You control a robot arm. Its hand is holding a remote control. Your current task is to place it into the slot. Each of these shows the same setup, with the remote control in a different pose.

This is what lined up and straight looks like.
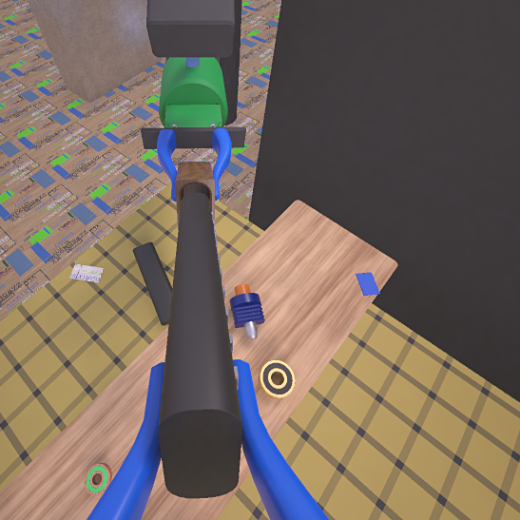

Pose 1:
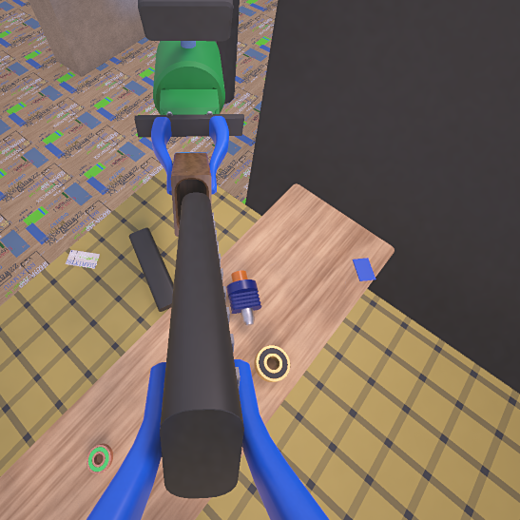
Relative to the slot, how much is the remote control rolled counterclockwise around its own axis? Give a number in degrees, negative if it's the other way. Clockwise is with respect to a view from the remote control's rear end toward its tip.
-2
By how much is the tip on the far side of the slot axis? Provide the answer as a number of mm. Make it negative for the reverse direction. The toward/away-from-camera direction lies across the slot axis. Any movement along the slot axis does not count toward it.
4
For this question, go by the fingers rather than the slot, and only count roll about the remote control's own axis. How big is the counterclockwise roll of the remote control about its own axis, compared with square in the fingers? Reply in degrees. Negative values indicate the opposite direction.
-2
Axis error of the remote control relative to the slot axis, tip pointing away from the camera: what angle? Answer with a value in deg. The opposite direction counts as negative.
4
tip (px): [196, 220]
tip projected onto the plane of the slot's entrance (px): [195, 212]
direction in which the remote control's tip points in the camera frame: [-0.04, -0.47, 0.88]

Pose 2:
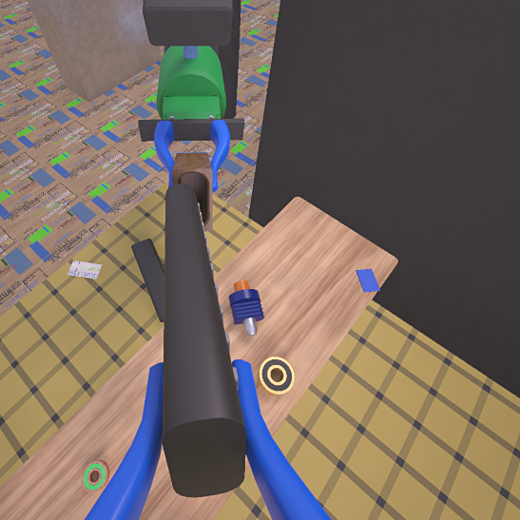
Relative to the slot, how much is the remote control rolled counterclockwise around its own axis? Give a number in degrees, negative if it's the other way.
3
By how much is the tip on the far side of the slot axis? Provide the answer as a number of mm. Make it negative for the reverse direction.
1
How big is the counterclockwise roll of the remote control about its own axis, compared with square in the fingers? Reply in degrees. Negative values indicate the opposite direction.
3
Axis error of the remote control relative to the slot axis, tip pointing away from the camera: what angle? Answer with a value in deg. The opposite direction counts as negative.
-3
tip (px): [182, 211]
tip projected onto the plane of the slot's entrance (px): [183, 203]
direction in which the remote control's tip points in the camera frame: [-0.11, -0.51, 0.85]

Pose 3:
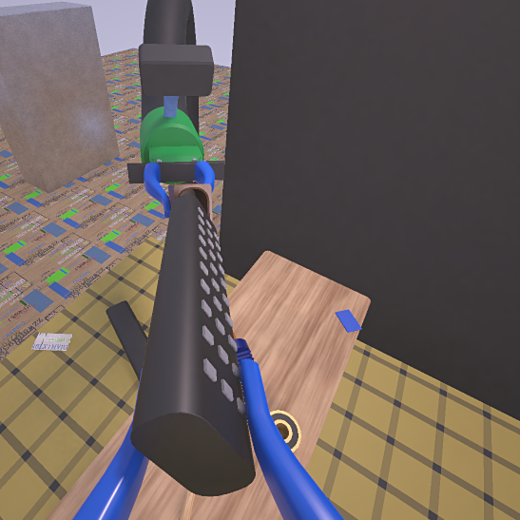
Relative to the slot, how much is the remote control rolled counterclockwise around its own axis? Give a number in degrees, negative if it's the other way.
29
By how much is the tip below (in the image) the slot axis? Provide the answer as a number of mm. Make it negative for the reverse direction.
0
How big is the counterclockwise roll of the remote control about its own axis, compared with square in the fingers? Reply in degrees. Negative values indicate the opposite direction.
29
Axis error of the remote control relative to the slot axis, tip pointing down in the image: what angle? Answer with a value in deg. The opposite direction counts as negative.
-16
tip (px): [194, 220]
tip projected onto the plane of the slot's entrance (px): [190, 217]
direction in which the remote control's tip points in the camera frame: [-0.04, -0.47, 0.88]

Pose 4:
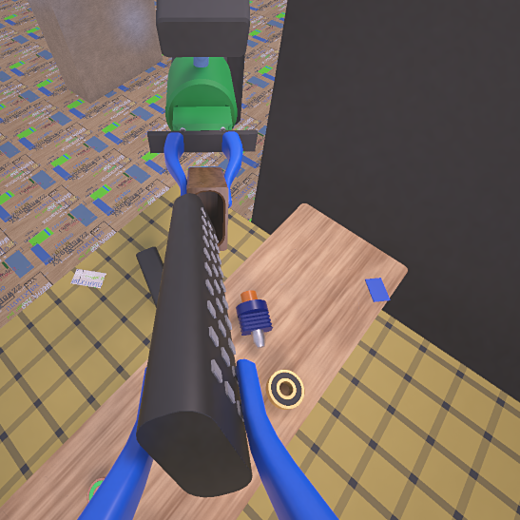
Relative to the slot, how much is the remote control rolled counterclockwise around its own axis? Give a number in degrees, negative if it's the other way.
23
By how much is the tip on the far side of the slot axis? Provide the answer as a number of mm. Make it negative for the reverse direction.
-1
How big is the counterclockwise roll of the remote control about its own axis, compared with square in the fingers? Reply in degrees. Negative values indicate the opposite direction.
23
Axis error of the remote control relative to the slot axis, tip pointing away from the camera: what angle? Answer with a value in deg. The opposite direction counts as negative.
0
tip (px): [194, 220]
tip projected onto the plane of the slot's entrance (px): [194, 220]
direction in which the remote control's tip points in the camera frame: [-0.04, -0.47, 0.88]
